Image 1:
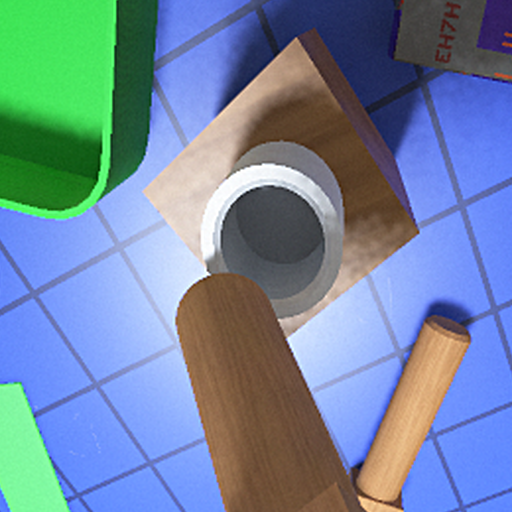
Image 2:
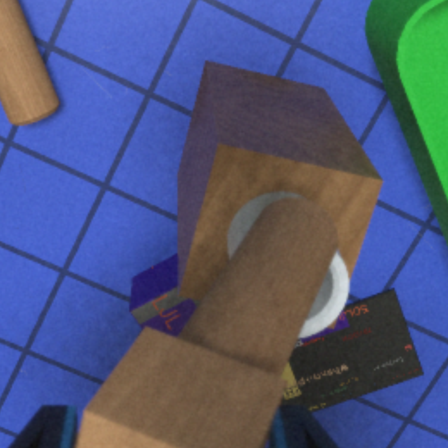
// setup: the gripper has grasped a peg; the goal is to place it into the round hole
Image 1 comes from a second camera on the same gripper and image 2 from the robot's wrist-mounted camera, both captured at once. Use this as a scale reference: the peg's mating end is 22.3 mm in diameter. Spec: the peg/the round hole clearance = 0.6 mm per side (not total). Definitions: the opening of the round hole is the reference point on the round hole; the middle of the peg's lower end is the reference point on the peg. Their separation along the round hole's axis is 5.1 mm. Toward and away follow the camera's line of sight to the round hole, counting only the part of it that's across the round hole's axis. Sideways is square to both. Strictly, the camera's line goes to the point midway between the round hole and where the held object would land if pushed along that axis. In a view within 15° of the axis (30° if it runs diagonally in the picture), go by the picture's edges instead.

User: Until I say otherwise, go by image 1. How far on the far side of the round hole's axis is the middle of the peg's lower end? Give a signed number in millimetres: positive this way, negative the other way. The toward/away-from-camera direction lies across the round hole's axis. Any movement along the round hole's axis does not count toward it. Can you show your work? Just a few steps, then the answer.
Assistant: Image 1: tip at (223, 317), round hole at (272, 246)
Image 2: tip at (297, 234), round hole at (291, 288)
Let g be the gap along the axis, d the offset away from image 1's camera, and s the offset to the right in image 1
s ≈ -4.7 mm
In image 1 it looks 17.9 mm out along the axis: 0.24 g + 0.97 d + 0.05 s = 17.9
In image 2 it looks -13.3 mm out along the axis: 0.44 g - 0.9 d - 0.03 s = -13.3
Solving: g = 5.1 mm, d = 17.4 mm
Answer: 17.4

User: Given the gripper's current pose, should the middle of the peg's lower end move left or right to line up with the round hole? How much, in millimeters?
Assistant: Right, 4.7 mm

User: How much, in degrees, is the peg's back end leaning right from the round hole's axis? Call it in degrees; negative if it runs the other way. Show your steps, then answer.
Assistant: Tip at (223, 317)
50 mm back along its center line: (269, 446)
If it were straight, that would be at (187, 408)
The difference has a component of 91.6 px right
At about 5.62 px/mm, that's 91.6 / 5.62 = 16.3 mm
Its back end leans asin(16.3 / 50) = 19° that way, so its tip points left
Answer: 19

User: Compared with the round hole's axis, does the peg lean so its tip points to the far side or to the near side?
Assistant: Near side

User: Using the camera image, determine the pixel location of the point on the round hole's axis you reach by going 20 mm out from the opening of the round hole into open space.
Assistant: (264, 271)

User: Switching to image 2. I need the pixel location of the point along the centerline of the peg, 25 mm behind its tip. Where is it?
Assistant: (275, 274)

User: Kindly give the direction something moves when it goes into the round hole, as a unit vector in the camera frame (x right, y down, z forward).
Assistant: [0.00, -0.39, 0.92]

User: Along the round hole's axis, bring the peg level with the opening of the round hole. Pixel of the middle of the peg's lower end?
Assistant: (295, 227)

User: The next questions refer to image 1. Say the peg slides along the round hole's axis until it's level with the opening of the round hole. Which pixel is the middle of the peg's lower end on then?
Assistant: (226, 310)
